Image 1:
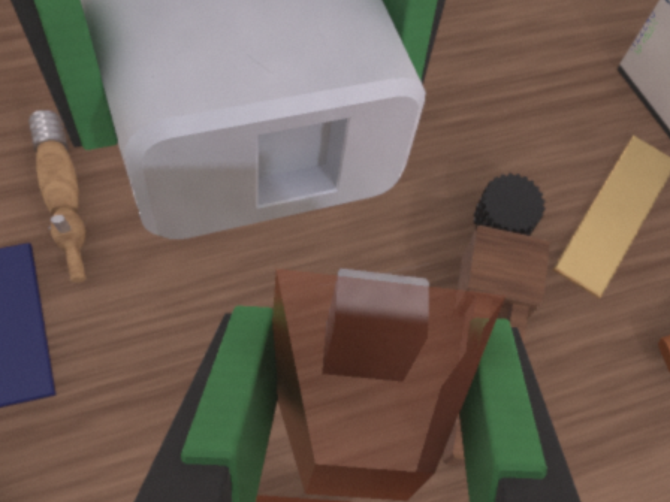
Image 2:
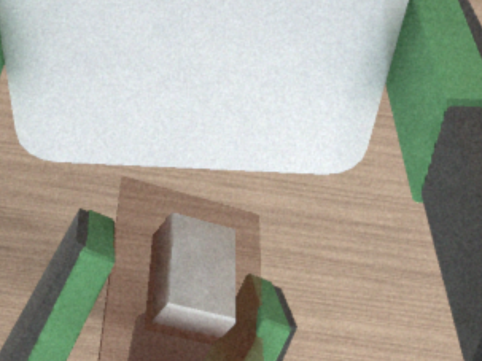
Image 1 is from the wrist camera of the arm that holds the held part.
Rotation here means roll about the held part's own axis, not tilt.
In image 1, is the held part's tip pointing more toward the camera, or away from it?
Away
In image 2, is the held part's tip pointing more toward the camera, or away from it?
Toward
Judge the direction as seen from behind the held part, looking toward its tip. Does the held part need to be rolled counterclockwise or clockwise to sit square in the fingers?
Counterclockwise
